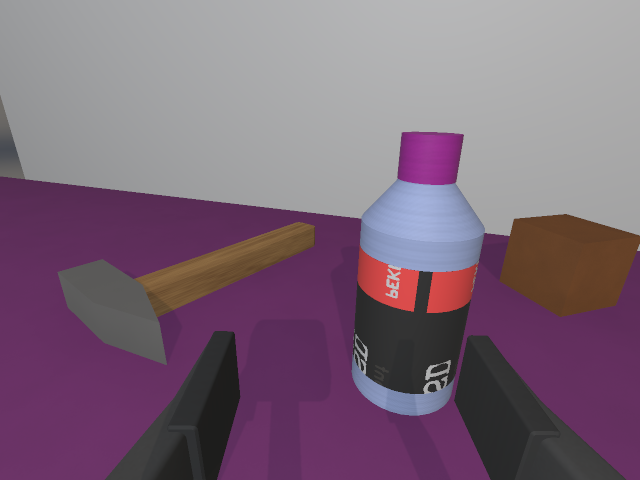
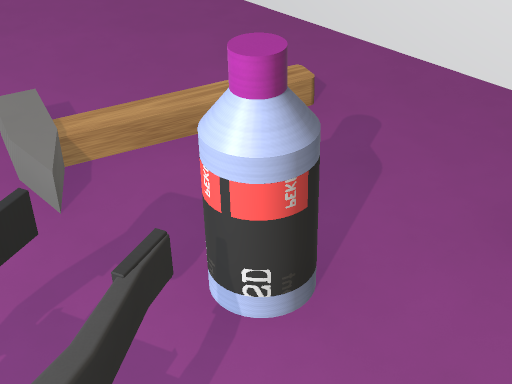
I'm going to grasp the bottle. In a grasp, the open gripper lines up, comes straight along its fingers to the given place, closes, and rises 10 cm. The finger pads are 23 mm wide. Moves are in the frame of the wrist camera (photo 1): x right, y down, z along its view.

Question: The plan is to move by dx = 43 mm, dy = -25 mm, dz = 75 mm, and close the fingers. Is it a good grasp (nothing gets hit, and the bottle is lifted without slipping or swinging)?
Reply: Yes
